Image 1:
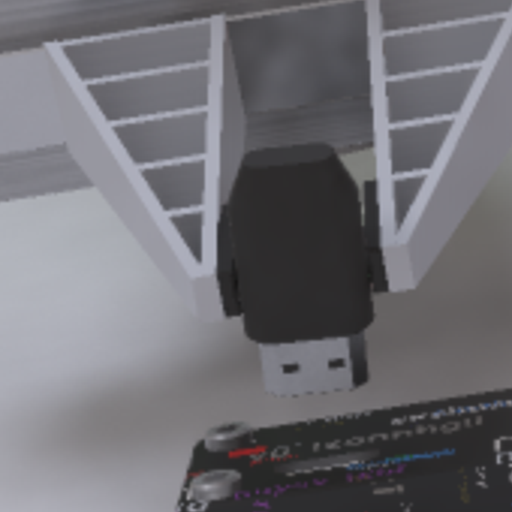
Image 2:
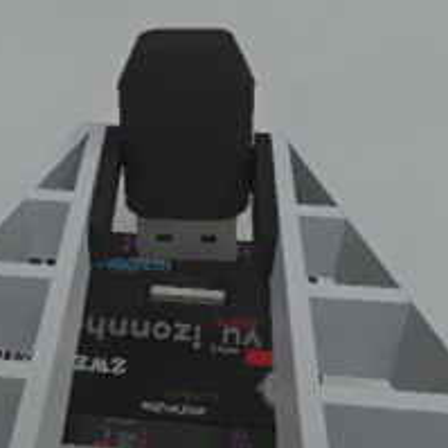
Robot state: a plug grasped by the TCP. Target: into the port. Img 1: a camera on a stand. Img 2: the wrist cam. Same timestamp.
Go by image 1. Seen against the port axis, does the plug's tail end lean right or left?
right
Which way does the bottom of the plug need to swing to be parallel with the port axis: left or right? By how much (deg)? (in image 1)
right, 2.3°
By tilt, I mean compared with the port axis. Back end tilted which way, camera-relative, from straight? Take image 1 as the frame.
Toward the camera.
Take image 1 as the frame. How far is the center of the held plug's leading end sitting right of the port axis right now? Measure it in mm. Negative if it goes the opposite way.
0.6
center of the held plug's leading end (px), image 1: (317, 386)
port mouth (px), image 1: (326, 462)
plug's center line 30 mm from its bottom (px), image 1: (291, 184)
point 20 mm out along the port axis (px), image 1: (301, 320)
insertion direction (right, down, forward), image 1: [0.16, 0.97, 0.17]
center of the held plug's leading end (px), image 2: (187, 251)
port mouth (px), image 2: (188, 289)
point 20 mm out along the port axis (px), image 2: (194, 207)
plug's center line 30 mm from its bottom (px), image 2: (185, 69)
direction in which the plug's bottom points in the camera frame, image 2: [0.07, 0.79, 0.61]
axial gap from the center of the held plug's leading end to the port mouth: 10.6 mm
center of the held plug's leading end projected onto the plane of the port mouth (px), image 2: (184, 291)
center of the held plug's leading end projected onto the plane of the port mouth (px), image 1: (330, 460)
